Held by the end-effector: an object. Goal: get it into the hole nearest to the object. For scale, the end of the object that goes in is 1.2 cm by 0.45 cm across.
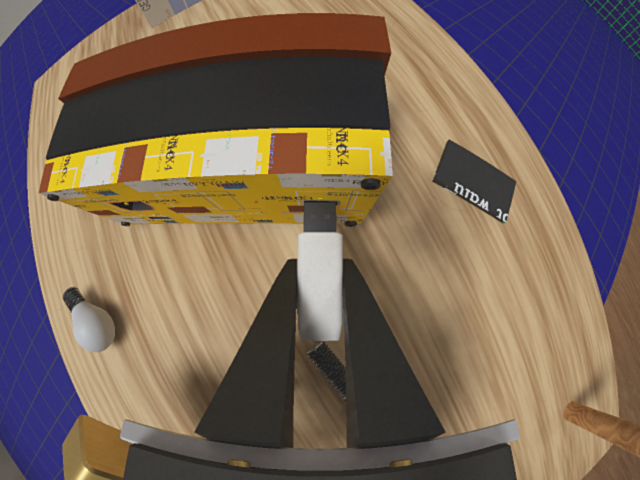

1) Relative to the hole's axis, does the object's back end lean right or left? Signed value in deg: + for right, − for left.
1

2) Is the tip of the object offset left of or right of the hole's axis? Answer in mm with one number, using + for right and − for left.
-0.3

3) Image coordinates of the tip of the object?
(319, 203)

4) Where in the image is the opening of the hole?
(320, 202)

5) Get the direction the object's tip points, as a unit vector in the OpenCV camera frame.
[0.00, -0.99, 0.15]

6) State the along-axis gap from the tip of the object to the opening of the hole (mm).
0.2 mm

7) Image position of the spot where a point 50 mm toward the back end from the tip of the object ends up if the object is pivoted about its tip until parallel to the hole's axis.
(318, 337)

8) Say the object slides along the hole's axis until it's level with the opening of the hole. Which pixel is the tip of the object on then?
(320, 202)

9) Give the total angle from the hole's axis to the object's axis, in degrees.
1°
